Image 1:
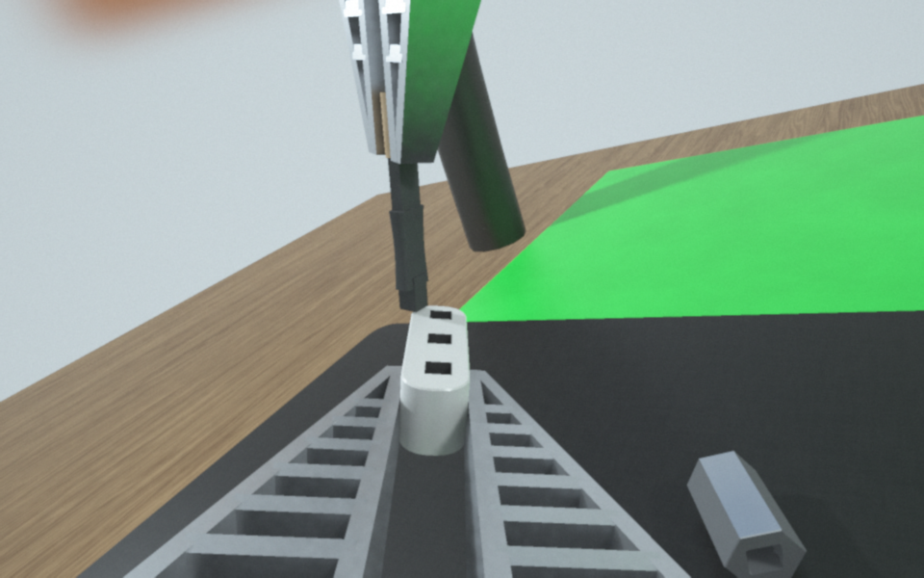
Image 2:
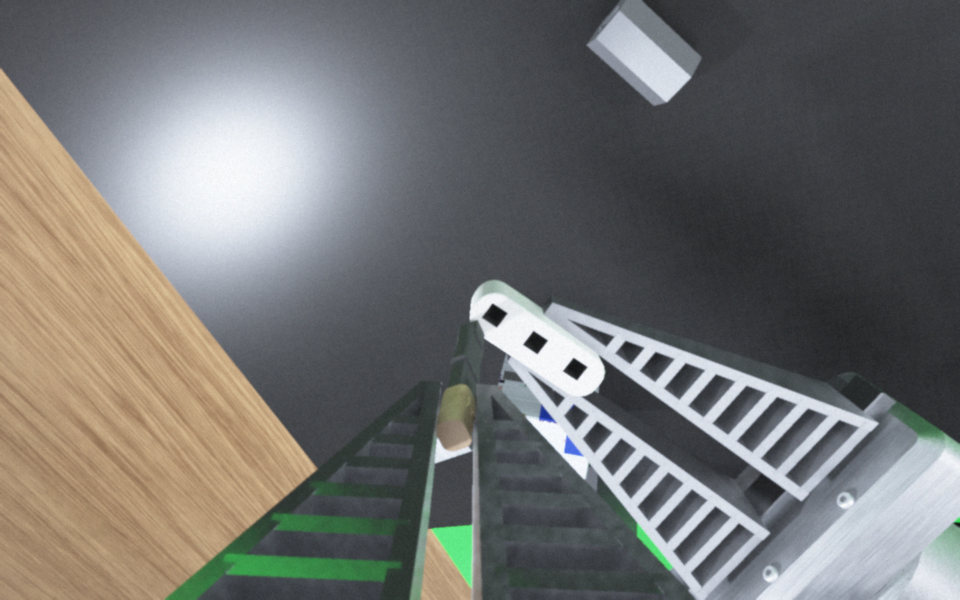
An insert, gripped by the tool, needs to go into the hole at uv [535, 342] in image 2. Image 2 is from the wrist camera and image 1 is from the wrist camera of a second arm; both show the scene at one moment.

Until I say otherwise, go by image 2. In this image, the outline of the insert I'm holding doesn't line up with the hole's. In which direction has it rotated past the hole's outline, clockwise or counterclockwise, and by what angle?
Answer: Clockwise, 32°.
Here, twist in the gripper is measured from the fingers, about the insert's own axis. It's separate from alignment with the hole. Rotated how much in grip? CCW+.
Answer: +27°
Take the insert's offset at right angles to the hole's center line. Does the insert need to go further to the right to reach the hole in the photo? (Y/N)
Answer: Y
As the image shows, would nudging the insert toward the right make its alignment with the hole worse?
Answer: No
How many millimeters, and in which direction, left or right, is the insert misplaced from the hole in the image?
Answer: 19 mm, left
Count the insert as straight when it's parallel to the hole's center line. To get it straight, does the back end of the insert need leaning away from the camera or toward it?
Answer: Toward the camera
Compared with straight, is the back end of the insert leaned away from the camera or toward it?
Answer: Away from the camera
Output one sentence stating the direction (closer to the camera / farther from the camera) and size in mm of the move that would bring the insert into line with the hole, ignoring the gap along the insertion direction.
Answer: Move it 6 mm farther from the camera.
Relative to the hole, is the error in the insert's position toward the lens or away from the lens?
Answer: Toward the lens
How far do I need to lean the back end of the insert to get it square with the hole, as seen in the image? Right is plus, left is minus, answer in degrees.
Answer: 4°
